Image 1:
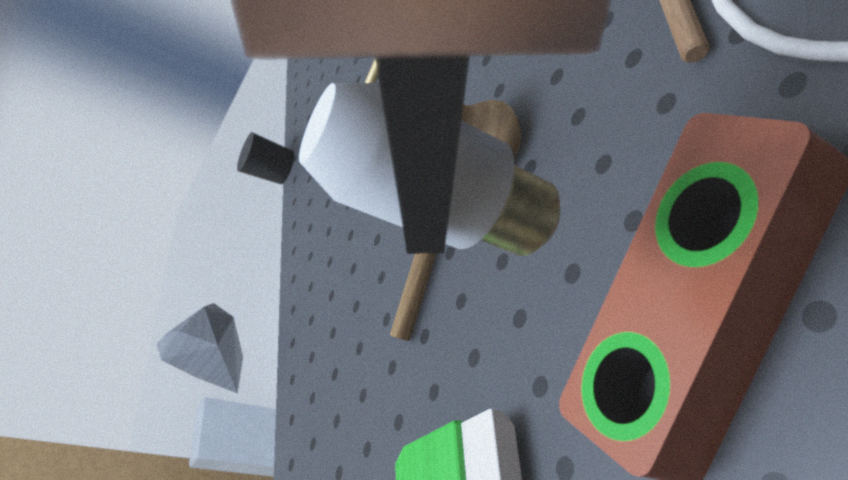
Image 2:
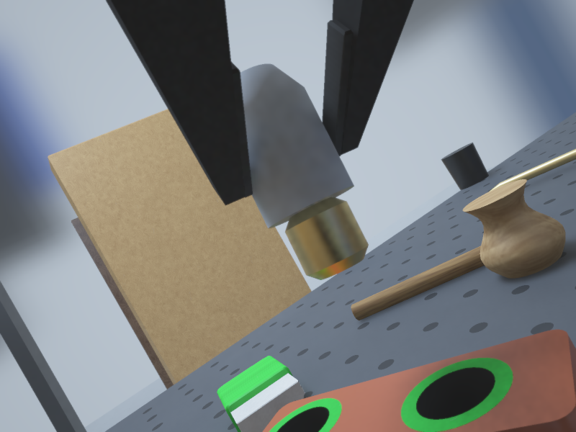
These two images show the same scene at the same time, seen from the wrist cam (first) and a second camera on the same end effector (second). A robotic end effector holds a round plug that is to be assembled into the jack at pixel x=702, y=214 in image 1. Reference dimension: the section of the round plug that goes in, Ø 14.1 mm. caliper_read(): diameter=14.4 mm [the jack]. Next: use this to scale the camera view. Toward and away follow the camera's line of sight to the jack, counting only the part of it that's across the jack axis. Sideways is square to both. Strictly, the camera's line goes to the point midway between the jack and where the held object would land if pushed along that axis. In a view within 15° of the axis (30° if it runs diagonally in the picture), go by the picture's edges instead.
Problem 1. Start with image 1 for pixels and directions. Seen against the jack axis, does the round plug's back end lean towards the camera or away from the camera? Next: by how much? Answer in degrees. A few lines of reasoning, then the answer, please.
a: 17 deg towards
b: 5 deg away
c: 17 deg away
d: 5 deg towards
Tip at (541, 222)
30 mm back along its center line: (395, 158)
If it were straight, that would be at (400, 162)
The difference has a component of 7.3 px away from the camera
At about 2.66 px/mm, that's 7.3 / 2.66 = 2.7 mm
Its back end leans asin(2.7 / 30) = 5° that way, so its tip points towards the camera
Answer: b

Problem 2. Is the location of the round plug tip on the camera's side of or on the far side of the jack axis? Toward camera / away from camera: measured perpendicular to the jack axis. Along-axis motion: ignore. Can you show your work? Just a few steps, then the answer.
Image 1: tip at (541, 222), jack at (702, 214)
Image 2: tip at (341, 269), jack at (454, 392)
Let g be the gap along the axis, d the offset away from image 1's camera, and s the offset downward in image 1
s ≈ 13.7 mm
In image 1 it looks 21.8 mm out along the axis: 0.63 g + 0.77 d - 0.07 s = 21.8
In image 2 it looks 29.1 mm out along the axis: 0.89 g + 0.4 d + 0.22 s = 29.1
Solving: g = 25.3 mm, d = 8.8 mm
Answer: far side
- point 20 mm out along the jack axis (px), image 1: (631, 175)
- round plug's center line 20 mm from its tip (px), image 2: (298, 181)
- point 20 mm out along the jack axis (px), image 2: (397, 290)
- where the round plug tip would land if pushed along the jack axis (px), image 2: (403, 377)
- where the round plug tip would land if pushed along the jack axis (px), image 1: (634, 261)
